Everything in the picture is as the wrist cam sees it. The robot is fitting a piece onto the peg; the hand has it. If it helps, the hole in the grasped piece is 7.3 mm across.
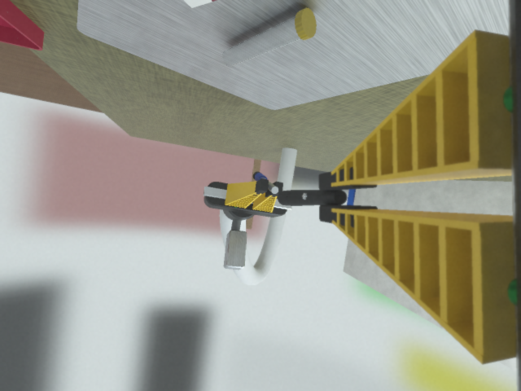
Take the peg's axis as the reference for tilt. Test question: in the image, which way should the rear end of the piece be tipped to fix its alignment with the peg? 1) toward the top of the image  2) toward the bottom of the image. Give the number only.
2
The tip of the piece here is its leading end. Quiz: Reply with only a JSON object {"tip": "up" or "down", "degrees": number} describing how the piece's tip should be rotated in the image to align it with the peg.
{"tip": "up", "degrees": 15}
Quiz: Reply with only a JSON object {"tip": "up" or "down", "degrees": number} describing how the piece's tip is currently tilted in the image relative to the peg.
{"tip": "down", "degrees": 15}
